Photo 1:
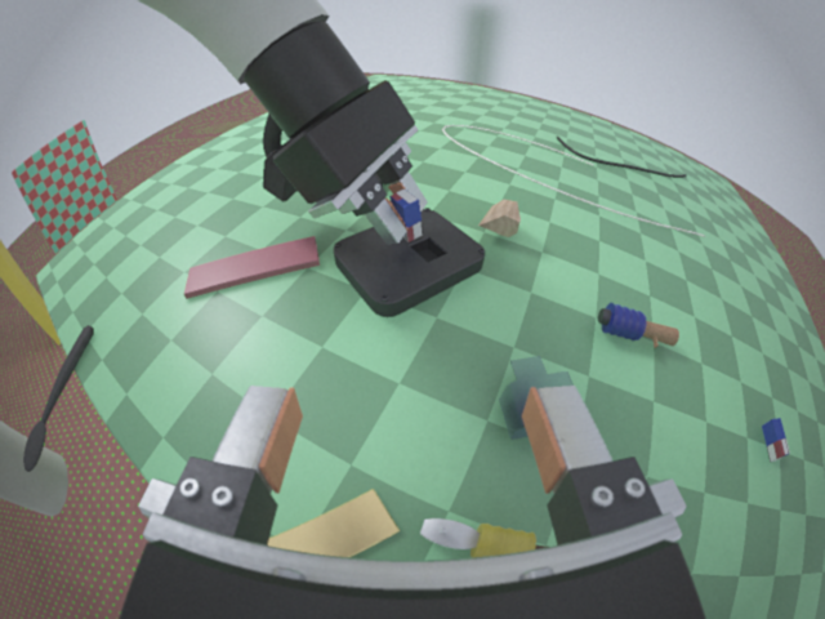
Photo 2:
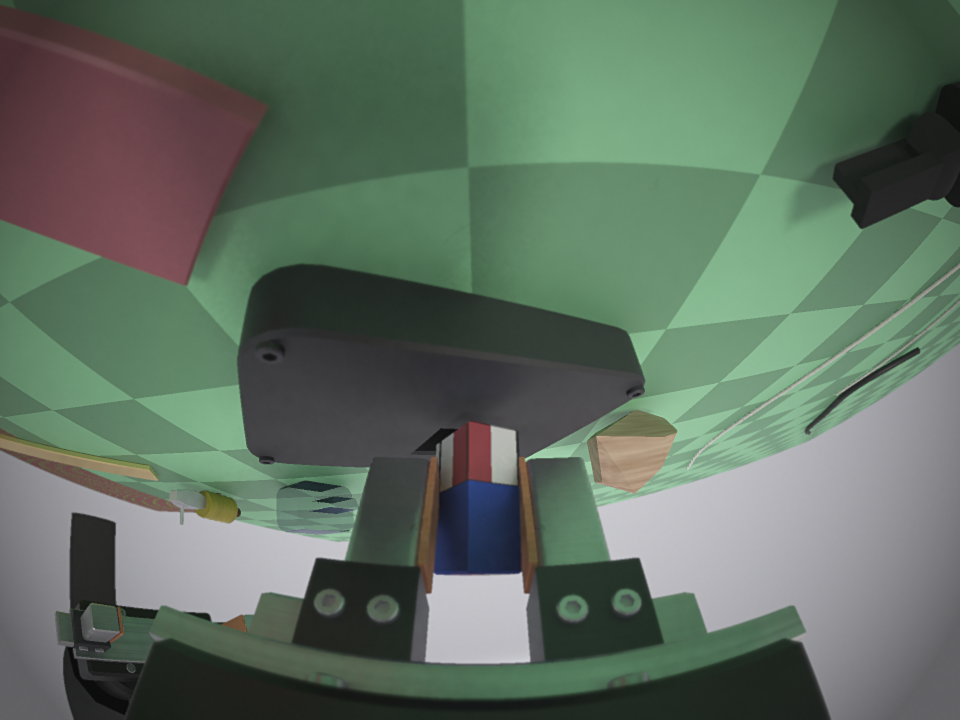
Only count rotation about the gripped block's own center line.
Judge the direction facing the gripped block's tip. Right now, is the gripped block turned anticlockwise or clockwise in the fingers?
Anticlockwise
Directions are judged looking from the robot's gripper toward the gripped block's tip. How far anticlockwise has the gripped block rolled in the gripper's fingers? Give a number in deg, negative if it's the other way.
-29
